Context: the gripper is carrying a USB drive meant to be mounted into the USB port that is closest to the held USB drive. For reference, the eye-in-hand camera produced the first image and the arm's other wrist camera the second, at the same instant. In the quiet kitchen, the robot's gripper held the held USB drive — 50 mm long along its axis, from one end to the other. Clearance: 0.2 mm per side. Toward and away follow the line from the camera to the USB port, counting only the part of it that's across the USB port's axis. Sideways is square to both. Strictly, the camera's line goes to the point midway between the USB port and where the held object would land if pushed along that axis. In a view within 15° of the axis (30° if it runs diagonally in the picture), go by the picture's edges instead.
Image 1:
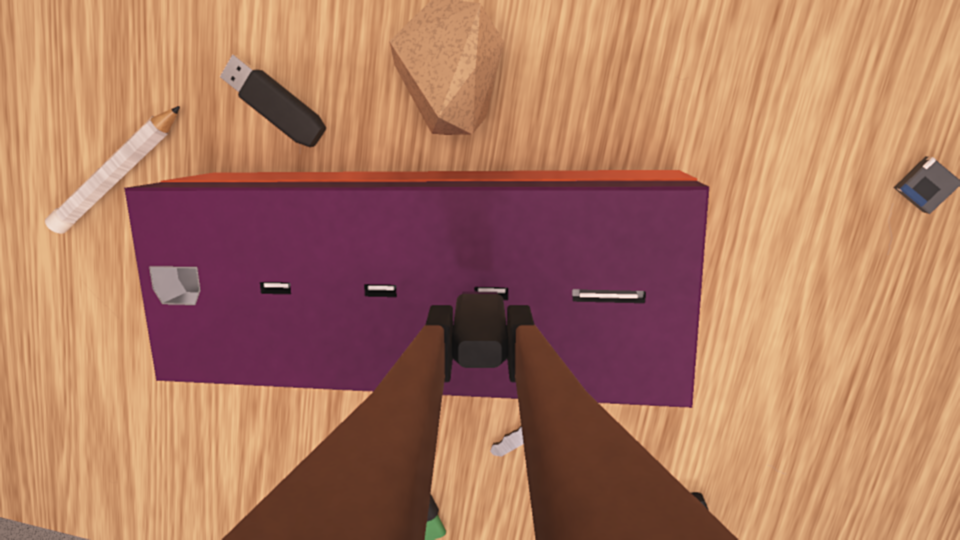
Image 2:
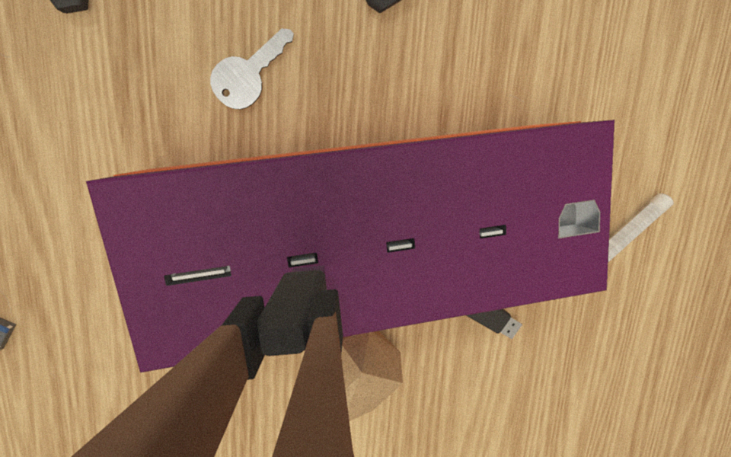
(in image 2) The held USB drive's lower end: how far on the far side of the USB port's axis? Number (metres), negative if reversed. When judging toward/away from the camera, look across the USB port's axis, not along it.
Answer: 0.0014

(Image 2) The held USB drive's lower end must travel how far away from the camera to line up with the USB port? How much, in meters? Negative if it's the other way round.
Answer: -0.0014
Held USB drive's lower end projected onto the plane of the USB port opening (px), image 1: [484, 288]
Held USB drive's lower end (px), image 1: [480, 297]

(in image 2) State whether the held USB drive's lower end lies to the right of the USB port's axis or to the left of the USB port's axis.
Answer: Right

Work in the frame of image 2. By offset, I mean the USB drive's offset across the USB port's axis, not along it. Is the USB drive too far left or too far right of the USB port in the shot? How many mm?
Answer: Right, 2.7 mm
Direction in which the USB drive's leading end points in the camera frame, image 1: [0.00, -0.25, 0.97]
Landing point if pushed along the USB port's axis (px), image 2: [309, 263]
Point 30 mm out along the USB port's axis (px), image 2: [301, 287]
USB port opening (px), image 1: [491, 293]
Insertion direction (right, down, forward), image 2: [-0.15, -0.22, 0.96]
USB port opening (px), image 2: [302, 260]
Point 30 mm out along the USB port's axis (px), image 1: [478, 321]
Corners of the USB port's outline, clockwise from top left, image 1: [474, 286], [508, 287], [508, 300], [474, 299]

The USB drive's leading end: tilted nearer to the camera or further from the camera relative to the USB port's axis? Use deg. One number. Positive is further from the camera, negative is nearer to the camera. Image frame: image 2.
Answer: -1

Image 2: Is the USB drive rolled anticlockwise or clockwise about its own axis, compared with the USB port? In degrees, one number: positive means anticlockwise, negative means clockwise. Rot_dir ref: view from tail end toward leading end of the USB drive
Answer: -1
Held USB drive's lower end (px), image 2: [309, 272]
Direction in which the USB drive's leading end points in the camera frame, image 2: [-0.01, -0.24, 0.97]

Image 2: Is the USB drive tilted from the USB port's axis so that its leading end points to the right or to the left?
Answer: Right

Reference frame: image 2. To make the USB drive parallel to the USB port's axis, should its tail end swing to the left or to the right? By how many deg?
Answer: Right, 8 degrees
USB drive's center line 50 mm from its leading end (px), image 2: [282, 341]
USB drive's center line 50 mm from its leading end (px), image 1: [480, 354]
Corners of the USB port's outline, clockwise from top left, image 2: [286, 256], [317, 252], [318, 263], [288, 268]
